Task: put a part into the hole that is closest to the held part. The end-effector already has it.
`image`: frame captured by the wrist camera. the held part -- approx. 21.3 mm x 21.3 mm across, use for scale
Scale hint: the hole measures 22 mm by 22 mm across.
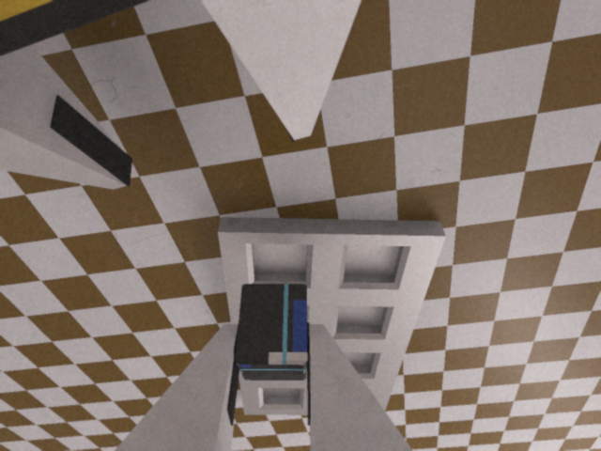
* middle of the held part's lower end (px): (276, 295)
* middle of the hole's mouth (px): (279, 267)
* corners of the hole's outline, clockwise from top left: (251, 247), (307, 248), (306, 285), (253, 284)
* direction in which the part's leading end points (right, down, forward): [0.01, -0.84, 0.55]
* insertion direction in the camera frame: [0.00, -0.67, 0.75]
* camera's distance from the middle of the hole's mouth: 17.1 cm
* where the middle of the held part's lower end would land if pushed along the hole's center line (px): (278, 250)
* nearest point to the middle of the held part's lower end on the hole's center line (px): (277, 312)

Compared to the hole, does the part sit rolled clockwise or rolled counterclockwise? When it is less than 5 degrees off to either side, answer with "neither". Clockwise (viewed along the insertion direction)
neither

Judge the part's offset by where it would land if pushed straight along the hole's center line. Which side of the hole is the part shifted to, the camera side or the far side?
The camera side, 10 mm.

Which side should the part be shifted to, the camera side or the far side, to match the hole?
The far side, 10 mm.

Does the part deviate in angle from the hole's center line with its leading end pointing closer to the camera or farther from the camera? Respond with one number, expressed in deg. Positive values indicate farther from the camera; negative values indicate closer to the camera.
-15

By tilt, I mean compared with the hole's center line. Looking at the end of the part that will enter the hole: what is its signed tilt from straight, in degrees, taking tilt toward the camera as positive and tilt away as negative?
15°

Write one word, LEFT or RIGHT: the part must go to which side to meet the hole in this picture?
RIGHT
